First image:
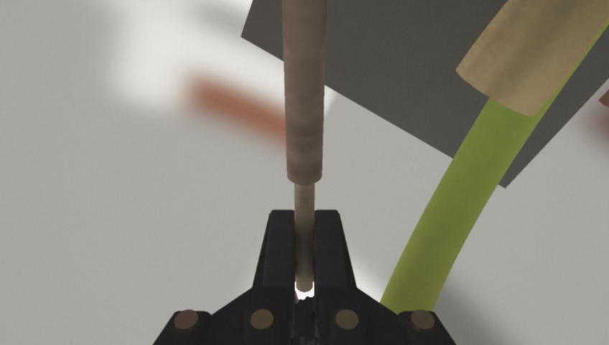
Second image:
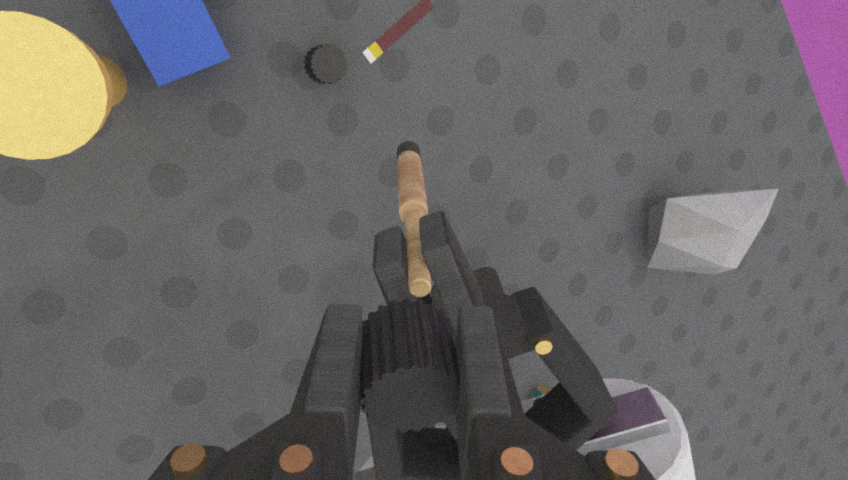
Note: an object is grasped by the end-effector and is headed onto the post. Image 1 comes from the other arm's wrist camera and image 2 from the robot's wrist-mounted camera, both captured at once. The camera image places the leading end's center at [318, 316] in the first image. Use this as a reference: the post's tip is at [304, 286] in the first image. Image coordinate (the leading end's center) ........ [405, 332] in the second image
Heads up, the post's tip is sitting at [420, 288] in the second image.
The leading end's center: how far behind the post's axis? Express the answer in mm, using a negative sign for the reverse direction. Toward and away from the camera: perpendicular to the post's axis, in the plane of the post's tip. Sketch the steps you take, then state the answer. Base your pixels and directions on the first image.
Leading end at [318, 316], post at [304, 286]
Gap along the axis ≈ 12.7 mm
Pushed straight on, it lands at [319, 289]
Its miss has a component of 2.8 px toward the viewer
Scale that way ≈ 2.57 px/mm
Offset = 2.8 / 2.57 = 1.1 mm
=> -1.1

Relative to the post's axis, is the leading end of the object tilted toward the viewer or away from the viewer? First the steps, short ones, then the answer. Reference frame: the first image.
Leading end at [318, 316]
10 mm back along its center line: [317, 339]
If it were straight, that would be at [318, 336]
The difference has a component of 3.4 px toward the viewer
At about 2.68 px/mm, that's 3.4 / 2.68 = 1.3 mm
Its back end leans asin(1.3 / 10) = 7° that way, so its leading end points away from the viewer
=> Away
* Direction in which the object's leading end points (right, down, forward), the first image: [0.02, -0.91, -0.42]
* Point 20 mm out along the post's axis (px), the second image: [424, 344]
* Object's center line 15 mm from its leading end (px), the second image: [411, 387]
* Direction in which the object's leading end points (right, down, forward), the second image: [-0.11, -0.58, 0.80]
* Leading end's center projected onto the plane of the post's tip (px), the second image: [403, 298]
